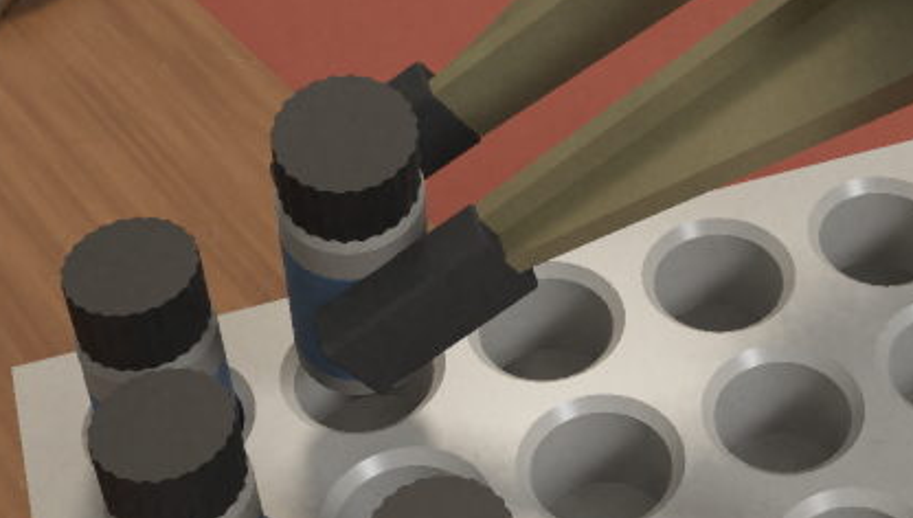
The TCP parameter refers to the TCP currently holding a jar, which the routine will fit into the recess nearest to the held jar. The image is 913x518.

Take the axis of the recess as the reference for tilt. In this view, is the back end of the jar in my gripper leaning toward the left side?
No
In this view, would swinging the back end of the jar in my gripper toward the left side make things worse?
No
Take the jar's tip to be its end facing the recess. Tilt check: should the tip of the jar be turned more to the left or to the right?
right
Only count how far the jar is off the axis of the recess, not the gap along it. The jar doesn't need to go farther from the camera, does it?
Yes, it does.
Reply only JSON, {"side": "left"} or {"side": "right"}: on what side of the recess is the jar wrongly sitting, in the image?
{"side": "right"}
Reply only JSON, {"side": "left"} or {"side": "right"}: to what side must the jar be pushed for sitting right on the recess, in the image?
{"side": "left"}
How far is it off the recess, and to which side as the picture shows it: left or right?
1 mm to the right
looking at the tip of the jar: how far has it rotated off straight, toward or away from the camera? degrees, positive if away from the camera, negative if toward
+11°
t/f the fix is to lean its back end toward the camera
false
